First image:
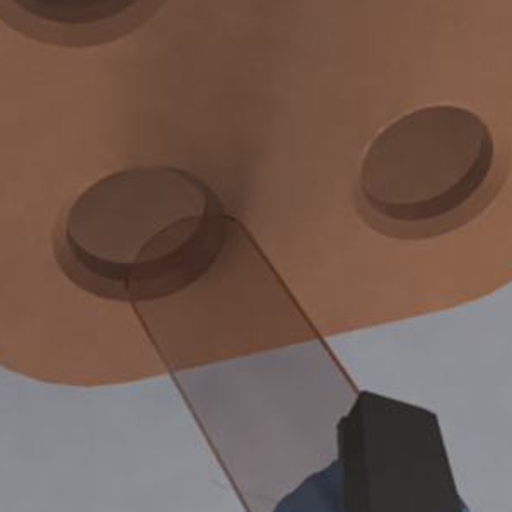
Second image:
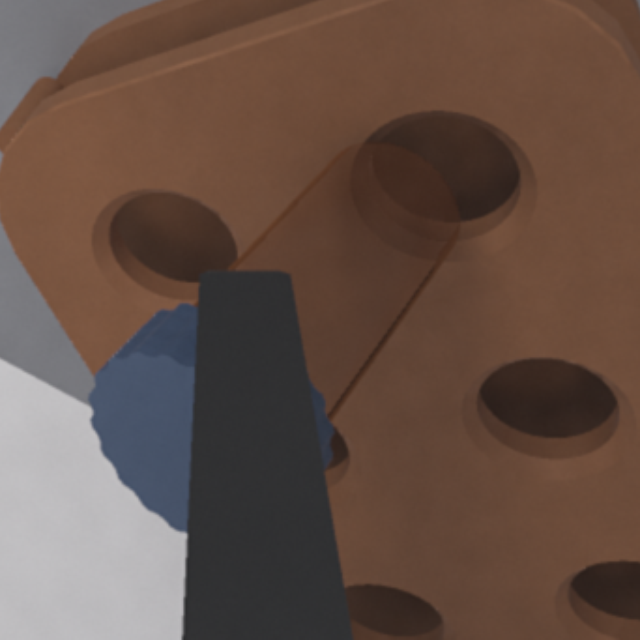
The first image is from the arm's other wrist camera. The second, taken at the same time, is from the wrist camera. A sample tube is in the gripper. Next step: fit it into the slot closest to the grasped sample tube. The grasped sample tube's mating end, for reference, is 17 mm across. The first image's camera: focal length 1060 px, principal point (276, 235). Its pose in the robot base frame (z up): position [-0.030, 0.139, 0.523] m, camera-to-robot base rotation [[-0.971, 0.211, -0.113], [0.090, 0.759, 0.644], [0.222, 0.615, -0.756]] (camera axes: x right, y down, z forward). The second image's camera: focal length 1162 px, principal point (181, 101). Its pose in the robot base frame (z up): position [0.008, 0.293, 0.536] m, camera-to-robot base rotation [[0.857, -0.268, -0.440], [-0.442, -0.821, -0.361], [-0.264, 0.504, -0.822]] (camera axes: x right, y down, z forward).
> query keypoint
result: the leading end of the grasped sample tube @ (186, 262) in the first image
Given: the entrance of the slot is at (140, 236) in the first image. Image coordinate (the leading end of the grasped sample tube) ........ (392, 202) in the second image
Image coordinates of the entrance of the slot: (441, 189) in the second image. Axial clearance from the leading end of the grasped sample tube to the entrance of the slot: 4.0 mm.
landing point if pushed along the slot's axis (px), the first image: (181, 241)
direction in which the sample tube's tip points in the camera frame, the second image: [0.53, -0.42, 0.73]
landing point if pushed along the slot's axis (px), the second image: (396, 183)
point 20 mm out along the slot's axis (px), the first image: (163, 349)
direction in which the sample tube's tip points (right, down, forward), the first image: [-0.47, -0.65, 0.60]
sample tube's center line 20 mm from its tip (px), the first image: (261, 382)
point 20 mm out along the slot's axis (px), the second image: (426, 298)
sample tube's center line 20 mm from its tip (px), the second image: (315, 296)

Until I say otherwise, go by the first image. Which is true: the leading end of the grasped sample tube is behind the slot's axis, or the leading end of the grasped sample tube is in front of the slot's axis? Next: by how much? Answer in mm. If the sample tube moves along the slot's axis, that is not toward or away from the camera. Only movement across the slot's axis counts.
2.3 mm behind

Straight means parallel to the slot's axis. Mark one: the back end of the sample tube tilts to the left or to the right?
right

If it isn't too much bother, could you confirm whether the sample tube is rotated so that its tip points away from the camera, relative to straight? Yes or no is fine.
No

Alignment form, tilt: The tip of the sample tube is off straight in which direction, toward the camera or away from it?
The tip is off straight by 9° toward the camera.

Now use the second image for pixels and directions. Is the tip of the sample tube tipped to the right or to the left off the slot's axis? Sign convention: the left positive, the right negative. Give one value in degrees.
-17

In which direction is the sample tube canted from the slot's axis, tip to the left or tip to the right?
right
